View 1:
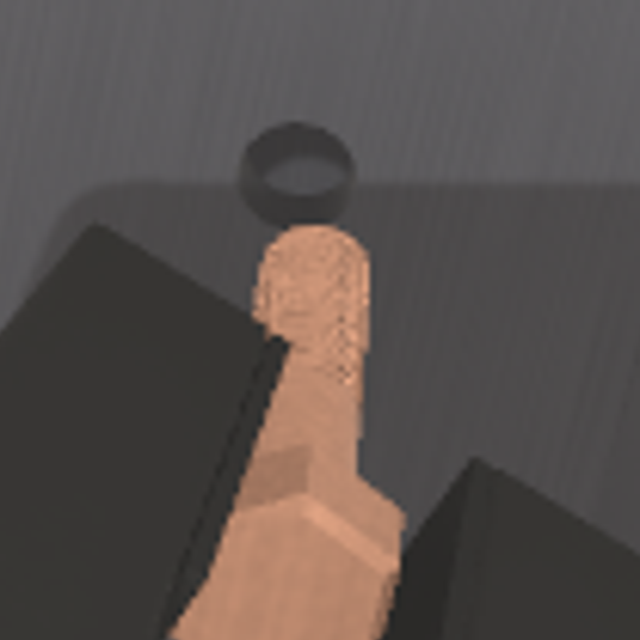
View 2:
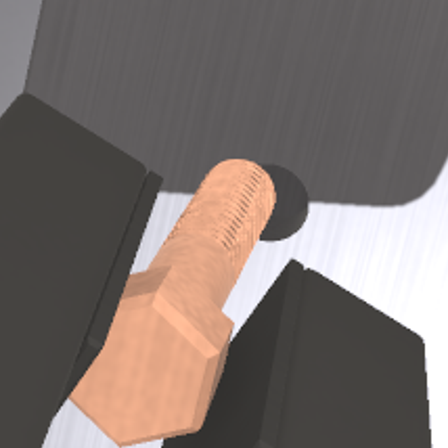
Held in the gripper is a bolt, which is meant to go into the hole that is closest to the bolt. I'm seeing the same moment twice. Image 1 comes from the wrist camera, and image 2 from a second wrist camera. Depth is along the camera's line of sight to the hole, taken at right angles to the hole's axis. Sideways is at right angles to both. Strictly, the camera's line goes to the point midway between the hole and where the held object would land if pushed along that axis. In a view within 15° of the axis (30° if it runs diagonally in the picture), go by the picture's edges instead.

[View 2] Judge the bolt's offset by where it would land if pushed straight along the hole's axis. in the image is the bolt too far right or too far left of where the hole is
too far left
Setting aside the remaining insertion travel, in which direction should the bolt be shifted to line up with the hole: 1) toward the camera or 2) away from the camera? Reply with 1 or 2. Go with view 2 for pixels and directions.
2
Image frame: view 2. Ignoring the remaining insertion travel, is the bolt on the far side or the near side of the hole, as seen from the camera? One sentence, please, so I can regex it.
It is on the near side.
